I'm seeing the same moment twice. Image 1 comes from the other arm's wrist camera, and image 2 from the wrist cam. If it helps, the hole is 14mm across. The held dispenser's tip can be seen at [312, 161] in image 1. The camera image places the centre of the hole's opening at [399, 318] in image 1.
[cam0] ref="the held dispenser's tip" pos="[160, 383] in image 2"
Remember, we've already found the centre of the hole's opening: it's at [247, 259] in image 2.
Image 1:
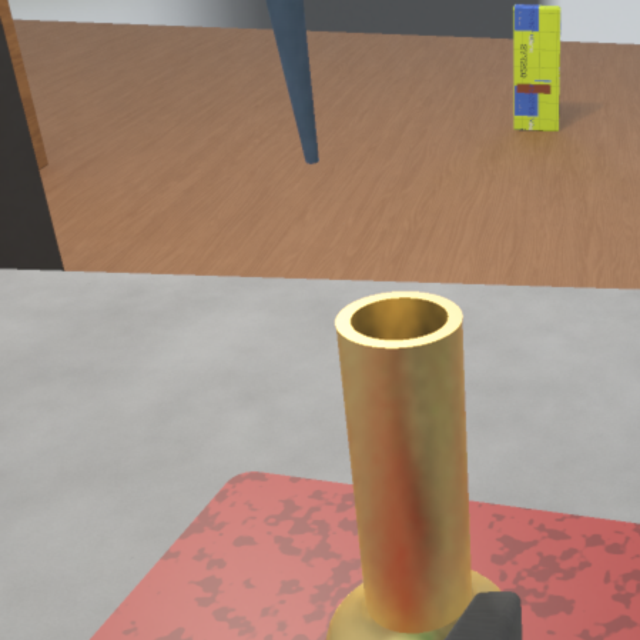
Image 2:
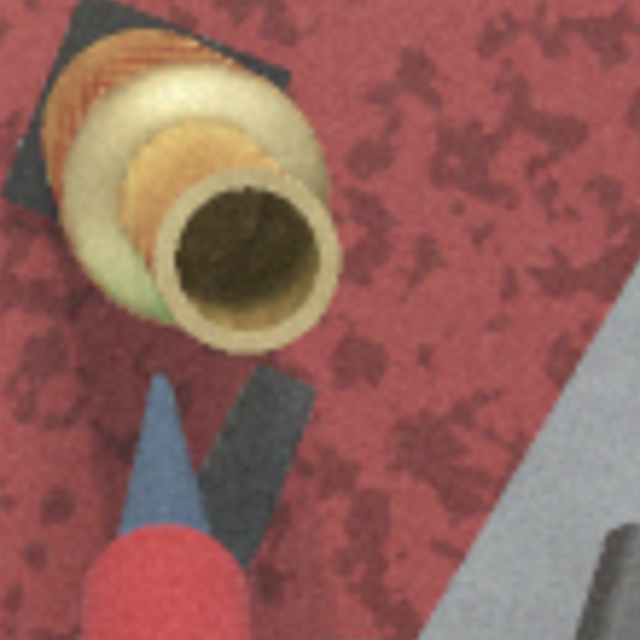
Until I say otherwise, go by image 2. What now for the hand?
Swing the held dispenser's back end 3.6 deg to the right and 5.8 deg toward the top of the picture, pivoting on its tip. Move the held dispenser 10 mm to the right and 7 mm toward the top of the picture. Then push it straight in.
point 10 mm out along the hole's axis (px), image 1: [395, 253]
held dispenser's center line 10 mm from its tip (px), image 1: [298, 80]
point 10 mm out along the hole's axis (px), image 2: [258, 273]
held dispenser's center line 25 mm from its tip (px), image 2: [162, 474]
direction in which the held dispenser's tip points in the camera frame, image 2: [0.03, -0.11, 0.99]
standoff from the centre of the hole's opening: 26 mm
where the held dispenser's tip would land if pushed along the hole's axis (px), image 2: [141, 335]
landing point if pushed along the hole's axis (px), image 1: [333, 351]
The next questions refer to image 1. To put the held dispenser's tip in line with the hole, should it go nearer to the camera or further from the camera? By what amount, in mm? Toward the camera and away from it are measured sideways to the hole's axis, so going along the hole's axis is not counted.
further, 8 mm
